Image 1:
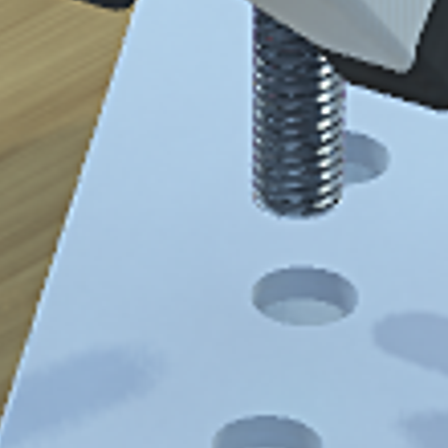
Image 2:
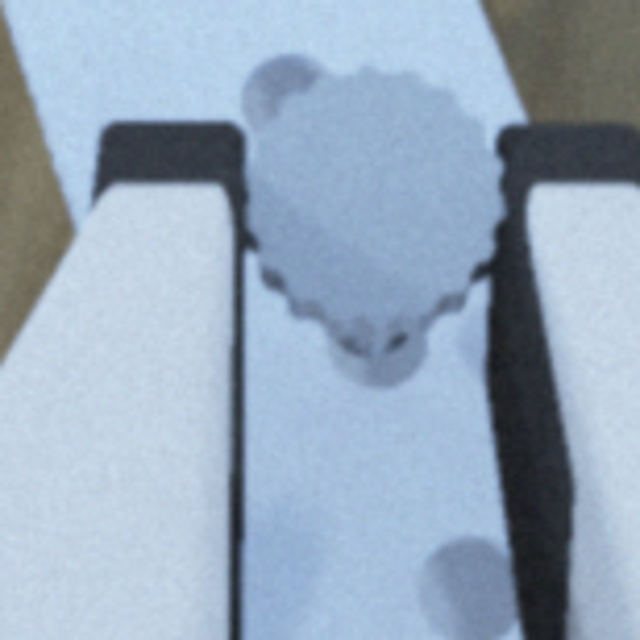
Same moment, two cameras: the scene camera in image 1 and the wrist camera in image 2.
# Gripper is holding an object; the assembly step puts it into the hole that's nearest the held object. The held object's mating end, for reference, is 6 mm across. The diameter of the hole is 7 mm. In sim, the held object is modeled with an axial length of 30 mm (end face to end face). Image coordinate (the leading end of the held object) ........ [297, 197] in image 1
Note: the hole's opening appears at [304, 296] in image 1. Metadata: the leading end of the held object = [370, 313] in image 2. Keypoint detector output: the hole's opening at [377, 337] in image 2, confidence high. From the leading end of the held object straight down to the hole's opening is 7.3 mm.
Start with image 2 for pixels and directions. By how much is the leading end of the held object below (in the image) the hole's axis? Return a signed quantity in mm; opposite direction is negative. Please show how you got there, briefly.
Tip at [370, 313], hole at [377, 337]
Gap along the axis ≈ 7.3 mm
Pushed straight in, it lands at [367, 337]
Its miss has a component of 0.1 px toward the bottom of the picture
Scale that way ≈ 14.86 px/mm
Offset = 0.1 / 14.86 = 0.0 mm
Final answer: 0.0
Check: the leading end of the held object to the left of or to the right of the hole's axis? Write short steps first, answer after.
Tip at [370, 313], hole at [377, 337]
Gap along the axis ≈ 7.3 mm
Pushed straight in, it lands at [367, 337]
Its miss has a component of 10.6 px to the left
Scale that way ≈ 14.84 px/mm
Offset = 10.6 / 14.84 = 0.7 mm
Final answer: left
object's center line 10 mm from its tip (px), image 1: [299, 59]
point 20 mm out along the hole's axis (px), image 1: [313, 25]
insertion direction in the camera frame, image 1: [-0.05, 0.78, 0.62]
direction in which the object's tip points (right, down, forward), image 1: [-0.03, 0.79, 0.61]
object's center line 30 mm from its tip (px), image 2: [373, 194]
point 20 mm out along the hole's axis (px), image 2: [387, 267]
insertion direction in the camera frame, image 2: [-0.01, 0.41, 0.91]
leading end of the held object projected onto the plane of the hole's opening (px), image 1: [294, 293]
